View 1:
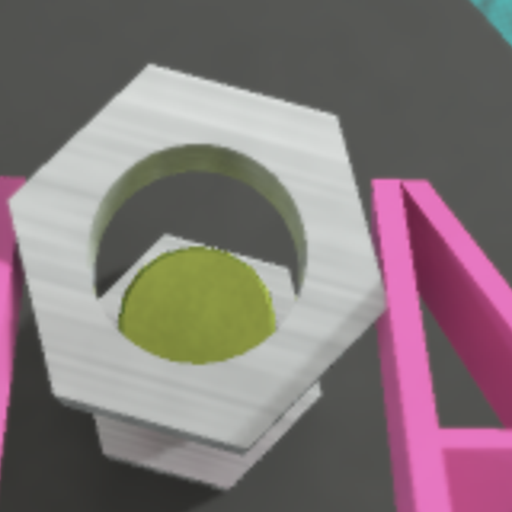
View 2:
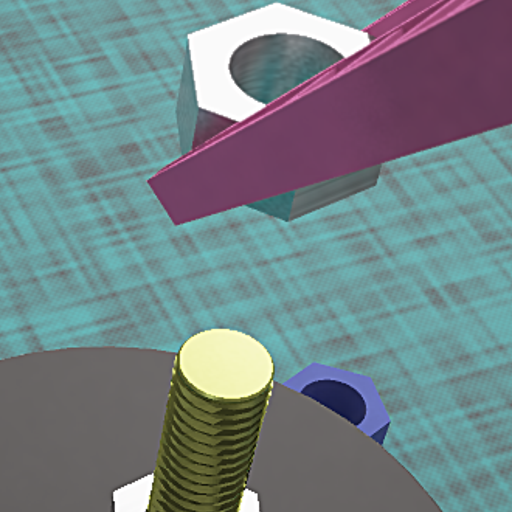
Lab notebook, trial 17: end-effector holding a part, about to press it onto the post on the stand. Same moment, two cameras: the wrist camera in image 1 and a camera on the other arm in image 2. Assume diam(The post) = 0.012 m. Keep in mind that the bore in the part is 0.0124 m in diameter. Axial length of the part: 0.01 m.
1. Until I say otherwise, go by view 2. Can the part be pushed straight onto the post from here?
Yes. It's lined up and straight, so slide it straight on.
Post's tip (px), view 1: (197,325)
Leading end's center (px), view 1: (197,273)
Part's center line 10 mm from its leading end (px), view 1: (197,253)
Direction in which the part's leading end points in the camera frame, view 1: [-0.03, 0.27, 0.96]
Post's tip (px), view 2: (225,363)
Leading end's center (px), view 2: (273,150)
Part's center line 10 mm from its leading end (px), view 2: (290,72)
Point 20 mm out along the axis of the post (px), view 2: (253,240)
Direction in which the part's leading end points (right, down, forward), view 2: [0.00, 0.65, 0.76]
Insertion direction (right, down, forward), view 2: [0.00, 0.65, 0.76]
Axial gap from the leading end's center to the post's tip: 33 mm
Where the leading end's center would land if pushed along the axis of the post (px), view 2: (225,362)
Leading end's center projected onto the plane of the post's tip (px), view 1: (196,323)
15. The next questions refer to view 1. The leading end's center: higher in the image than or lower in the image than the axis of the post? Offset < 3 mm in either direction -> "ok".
ok
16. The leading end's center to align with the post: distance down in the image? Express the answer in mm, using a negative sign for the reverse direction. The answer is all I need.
0
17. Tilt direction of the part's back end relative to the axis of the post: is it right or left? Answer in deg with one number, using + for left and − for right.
0
